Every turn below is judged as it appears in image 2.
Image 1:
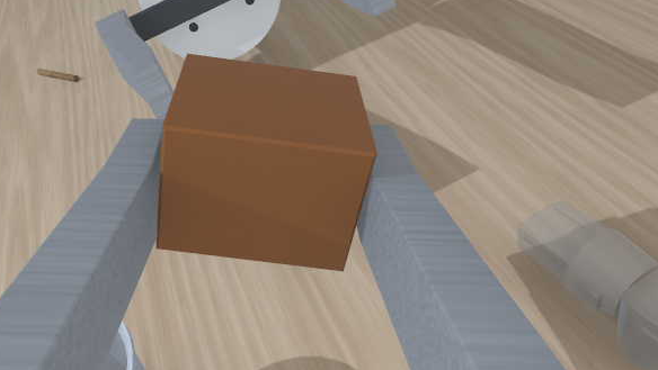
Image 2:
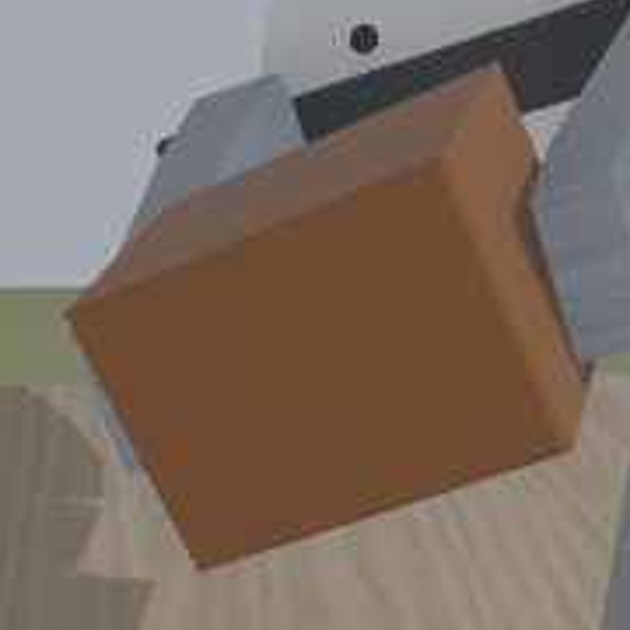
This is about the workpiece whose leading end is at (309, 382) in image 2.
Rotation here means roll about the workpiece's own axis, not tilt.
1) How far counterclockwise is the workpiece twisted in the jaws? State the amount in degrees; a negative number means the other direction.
6.1
